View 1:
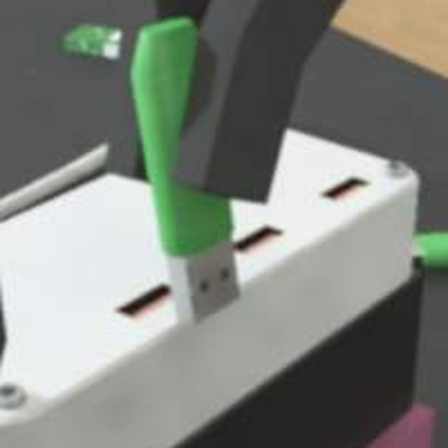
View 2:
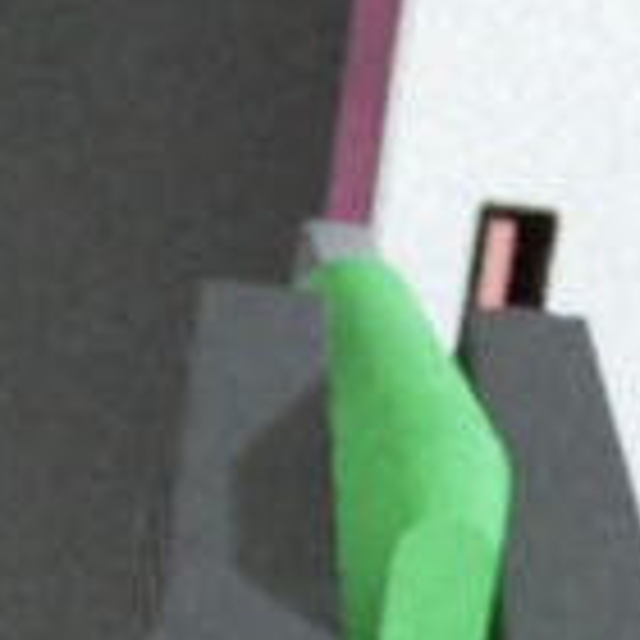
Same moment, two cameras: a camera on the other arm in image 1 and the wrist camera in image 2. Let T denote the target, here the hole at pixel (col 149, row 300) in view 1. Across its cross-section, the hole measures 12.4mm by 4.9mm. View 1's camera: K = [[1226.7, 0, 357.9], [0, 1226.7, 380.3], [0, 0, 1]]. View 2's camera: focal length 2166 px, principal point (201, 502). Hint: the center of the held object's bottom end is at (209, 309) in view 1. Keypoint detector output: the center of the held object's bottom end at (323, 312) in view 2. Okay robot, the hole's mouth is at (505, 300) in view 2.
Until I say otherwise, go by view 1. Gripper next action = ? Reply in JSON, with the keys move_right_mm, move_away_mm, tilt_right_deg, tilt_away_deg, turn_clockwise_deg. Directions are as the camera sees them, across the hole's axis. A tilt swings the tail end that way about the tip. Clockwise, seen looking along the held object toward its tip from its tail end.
{"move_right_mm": -9.9, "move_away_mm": 6.2, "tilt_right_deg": 7, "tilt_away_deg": -7, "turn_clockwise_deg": 0}
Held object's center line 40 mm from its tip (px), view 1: (173, 70)
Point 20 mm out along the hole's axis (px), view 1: (144, 193)
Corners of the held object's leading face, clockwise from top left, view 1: (175, 321), (221, 293), (242, 298), (195, 325)
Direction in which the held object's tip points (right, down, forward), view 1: [0.08, 0.88, 0.46]
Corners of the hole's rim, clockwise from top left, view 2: (482, 202), (558, 212), (527, 396), (453, 386)
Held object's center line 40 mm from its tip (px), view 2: (414, 550)
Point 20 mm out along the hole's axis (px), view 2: (514, 389)
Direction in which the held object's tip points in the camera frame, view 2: [-0.06, -0.37, 0.93]
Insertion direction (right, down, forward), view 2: [0.10, -0.34, 0.94]
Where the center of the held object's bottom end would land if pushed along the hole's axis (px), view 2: (324, 306)
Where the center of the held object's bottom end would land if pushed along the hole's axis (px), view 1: (209, 317)

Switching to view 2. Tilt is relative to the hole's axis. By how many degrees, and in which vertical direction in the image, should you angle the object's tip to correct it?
2° down

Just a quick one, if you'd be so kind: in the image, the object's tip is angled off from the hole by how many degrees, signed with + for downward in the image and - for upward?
-2°
